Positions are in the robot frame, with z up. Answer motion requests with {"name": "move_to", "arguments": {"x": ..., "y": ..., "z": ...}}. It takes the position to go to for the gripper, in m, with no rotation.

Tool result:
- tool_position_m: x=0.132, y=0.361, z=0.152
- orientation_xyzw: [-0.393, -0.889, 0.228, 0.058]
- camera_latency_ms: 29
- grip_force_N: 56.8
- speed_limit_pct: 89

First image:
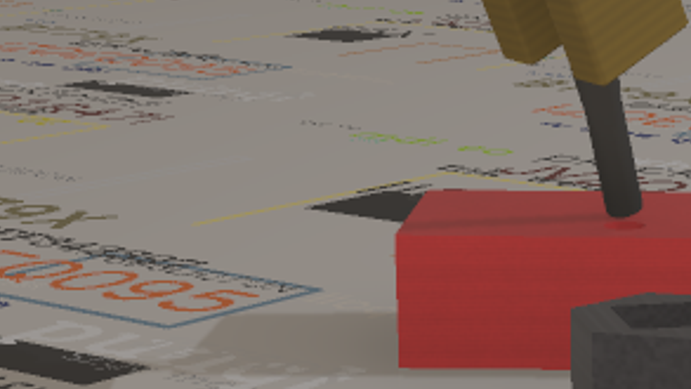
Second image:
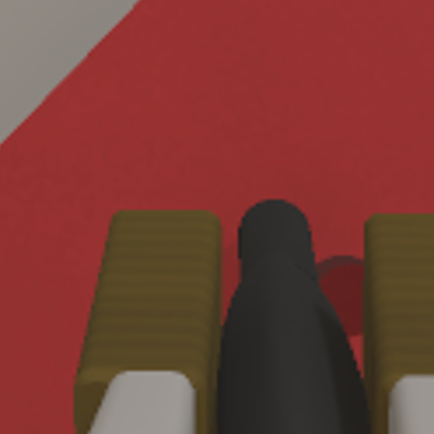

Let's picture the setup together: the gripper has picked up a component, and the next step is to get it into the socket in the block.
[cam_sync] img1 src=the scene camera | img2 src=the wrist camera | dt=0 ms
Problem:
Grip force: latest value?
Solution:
56.8 N
